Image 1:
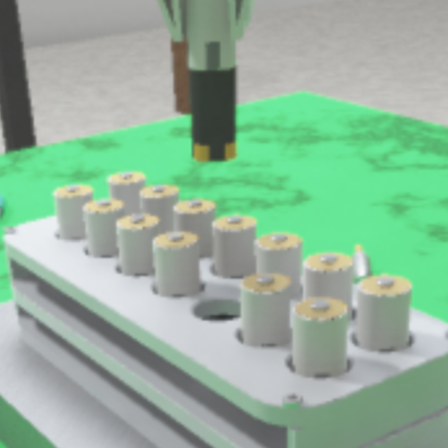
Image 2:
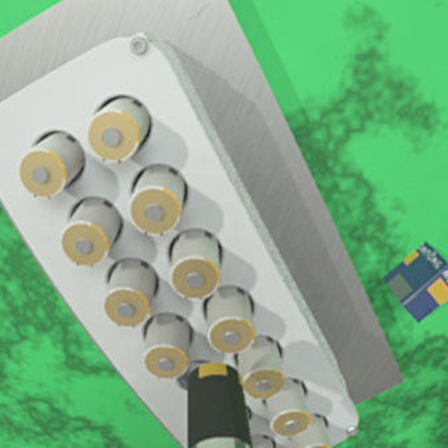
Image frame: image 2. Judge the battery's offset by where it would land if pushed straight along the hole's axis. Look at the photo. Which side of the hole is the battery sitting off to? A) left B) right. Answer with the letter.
B
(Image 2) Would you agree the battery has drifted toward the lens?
Yes
